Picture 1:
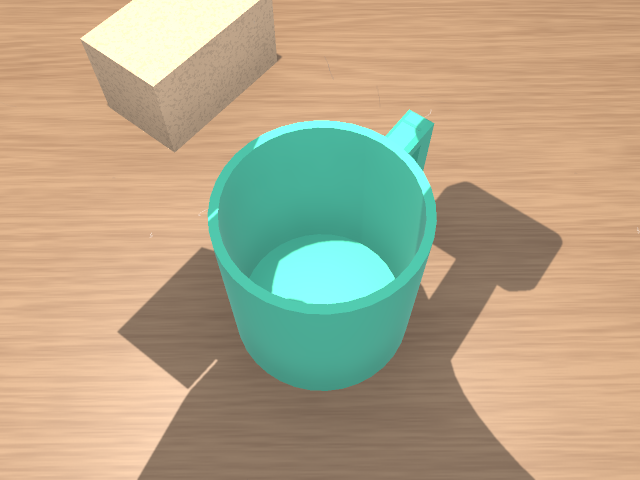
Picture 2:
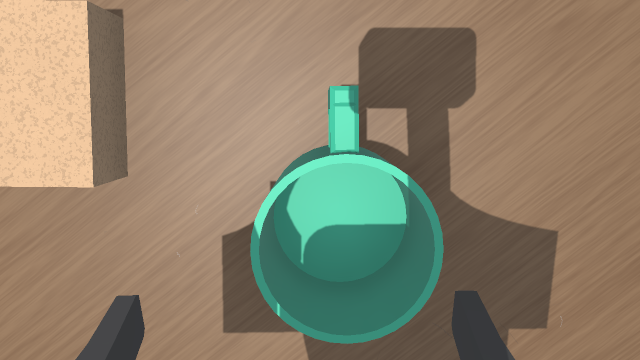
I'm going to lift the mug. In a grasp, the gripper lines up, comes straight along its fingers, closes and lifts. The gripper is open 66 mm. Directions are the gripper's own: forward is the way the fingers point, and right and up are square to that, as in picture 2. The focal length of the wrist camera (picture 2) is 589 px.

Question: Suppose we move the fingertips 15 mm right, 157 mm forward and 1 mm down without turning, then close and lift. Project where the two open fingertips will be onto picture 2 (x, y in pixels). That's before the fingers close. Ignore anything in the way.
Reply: (266, 89) and (412, 87)

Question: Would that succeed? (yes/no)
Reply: yes
